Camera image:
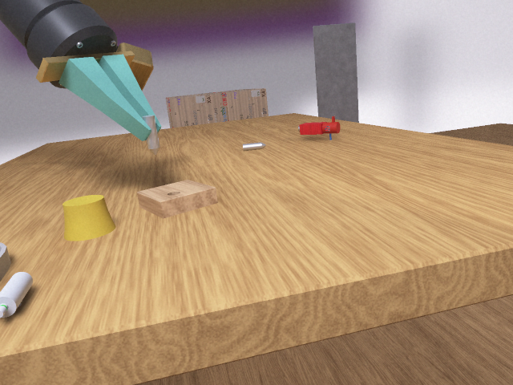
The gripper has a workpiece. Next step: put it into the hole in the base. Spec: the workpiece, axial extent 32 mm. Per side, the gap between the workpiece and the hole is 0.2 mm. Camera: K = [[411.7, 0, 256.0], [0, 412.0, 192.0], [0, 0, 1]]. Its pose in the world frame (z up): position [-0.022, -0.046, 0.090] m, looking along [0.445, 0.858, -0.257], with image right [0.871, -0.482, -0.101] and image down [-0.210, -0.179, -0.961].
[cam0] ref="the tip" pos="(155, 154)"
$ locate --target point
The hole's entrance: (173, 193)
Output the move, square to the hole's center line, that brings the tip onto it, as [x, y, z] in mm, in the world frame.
[1.5, -30.6, 0.0]
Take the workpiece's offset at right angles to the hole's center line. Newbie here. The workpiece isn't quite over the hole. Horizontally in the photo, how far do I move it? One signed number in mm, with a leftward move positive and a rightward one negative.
-9.3 mm
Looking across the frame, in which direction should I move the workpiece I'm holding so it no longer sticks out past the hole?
To the right.
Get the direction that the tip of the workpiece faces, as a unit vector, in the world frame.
[0.04, 0.07, -1.00]
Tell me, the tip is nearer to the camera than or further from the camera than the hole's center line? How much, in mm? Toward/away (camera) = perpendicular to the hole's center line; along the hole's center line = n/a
Hard to tell from this view: somewhere between 25.0 mm further and 40.0 mm further. A closer look or another angle would help.
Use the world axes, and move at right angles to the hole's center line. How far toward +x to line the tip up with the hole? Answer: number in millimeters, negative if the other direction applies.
1.5
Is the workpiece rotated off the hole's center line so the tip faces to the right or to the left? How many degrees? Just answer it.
Right, 1°
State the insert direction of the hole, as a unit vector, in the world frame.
[0.00, 0.00, -1.00]
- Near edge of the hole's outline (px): (174, 194)
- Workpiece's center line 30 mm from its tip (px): (148, 118)
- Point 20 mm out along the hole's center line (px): (169, 168)
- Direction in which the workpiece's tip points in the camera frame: [0.10, 0.94, 0.33]
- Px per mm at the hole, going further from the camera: 0.3
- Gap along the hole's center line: 27.9 mm
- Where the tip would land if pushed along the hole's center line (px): (160, 187)
